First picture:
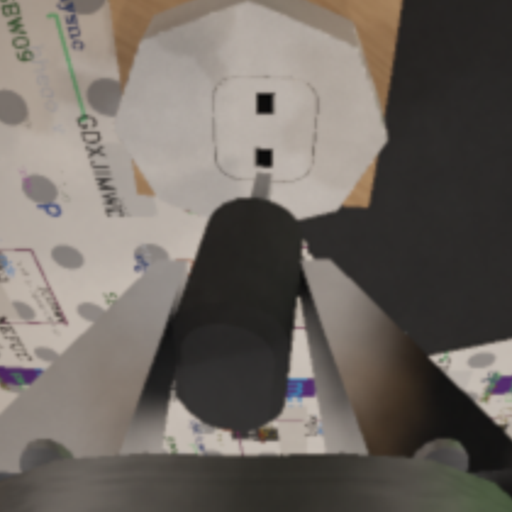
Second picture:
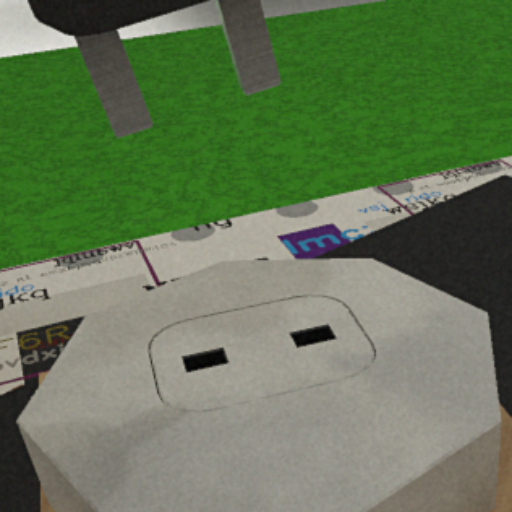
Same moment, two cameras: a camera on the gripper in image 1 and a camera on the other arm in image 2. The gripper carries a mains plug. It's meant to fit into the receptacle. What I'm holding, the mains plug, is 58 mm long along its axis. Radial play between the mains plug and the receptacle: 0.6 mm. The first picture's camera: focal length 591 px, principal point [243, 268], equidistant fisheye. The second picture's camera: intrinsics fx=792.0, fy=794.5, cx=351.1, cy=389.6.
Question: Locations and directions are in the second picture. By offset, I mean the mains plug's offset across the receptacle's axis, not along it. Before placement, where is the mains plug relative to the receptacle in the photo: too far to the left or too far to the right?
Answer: It's too far to the left.

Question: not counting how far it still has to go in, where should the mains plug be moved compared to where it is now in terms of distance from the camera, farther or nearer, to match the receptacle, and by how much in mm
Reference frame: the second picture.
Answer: nearer, 1.4 mm

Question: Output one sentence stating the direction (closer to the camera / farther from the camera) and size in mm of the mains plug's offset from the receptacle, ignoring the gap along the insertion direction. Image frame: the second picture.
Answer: The mains plug is 1.4 mm farther from the camera.

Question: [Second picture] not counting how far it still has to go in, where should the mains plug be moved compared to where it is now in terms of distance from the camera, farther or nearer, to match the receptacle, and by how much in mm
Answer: nearer, 1.4 mm

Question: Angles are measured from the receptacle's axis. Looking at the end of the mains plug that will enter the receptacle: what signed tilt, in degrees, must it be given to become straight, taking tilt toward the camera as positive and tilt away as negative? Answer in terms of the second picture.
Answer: 4.9°

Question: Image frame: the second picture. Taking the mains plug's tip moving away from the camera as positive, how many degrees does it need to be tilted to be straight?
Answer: -4.9°

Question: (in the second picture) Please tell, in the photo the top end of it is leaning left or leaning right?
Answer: left

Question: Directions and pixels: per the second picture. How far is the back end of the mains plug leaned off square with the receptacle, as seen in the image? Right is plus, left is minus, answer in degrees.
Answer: -8.9°
